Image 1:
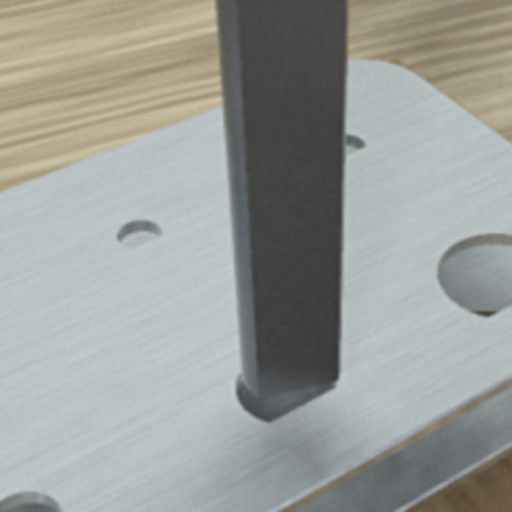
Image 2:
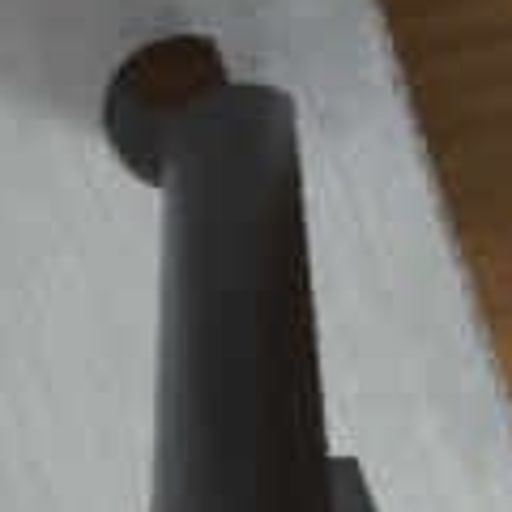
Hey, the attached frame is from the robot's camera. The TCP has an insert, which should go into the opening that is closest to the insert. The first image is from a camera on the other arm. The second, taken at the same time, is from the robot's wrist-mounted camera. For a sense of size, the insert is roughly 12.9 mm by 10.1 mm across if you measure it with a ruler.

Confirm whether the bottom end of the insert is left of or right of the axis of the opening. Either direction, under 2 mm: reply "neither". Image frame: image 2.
right
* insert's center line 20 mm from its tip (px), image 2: (251, 273)
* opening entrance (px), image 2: (188, 116)
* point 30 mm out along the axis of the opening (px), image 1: (281, 211)
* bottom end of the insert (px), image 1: (290, 372)
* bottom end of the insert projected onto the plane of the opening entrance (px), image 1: (291, 411)
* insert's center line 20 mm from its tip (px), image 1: (288, 253)
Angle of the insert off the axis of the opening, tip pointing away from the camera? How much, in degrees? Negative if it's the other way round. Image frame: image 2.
0
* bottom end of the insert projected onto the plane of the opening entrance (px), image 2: (244, 120)
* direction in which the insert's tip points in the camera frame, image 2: [-0.02, -0.51, 0.86]
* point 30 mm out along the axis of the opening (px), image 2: (185, 285)
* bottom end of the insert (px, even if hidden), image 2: (246, 158)
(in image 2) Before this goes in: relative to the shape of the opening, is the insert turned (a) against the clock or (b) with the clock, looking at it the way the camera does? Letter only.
b
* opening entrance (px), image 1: (285, 386)
